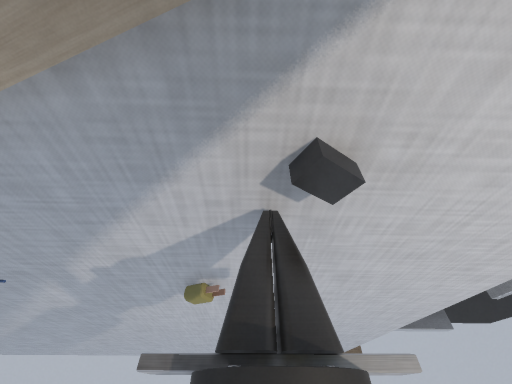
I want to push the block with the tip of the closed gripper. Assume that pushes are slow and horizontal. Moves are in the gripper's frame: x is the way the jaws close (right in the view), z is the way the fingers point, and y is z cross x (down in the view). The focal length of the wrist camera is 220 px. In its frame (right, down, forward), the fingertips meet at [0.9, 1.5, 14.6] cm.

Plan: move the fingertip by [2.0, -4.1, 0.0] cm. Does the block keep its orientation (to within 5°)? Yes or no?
No

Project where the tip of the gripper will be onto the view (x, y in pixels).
[312, 168]

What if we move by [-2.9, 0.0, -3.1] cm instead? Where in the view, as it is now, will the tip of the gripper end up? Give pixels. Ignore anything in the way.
[221, 258]

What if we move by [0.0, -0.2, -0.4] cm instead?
[270, 218]
